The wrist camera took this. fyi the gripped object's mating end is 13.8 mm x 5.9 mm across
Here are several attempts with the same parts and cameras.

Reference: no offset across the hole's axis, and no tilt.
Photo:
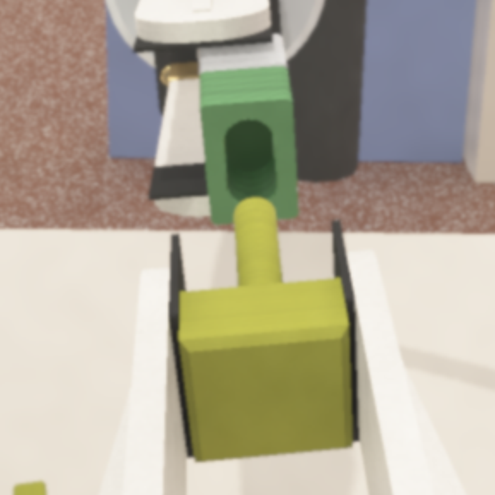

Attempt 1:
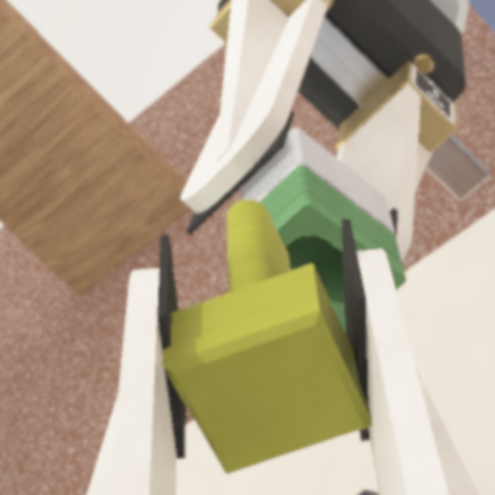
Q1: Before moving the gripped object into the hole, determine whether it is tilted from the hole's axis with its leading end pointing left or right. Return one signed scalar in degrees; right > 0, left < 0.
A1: 0
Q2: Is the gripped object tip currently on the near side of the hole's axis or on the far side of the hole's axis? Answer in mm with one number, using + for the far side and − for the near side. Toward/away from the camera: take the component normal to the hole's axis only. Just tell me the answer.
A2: -13
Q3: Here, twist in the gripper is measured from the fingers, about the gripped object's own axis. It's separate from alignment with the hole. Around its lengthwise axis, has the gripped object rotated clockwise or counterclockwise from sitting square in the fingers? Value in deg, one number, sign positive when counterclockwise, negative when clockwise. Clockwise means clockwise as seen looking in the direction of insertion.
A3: +18
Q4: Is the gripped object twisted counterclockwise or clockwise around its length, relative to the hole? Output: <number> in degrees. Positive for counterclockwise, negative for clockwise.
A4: -26
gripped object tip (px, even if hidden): [257, 234]
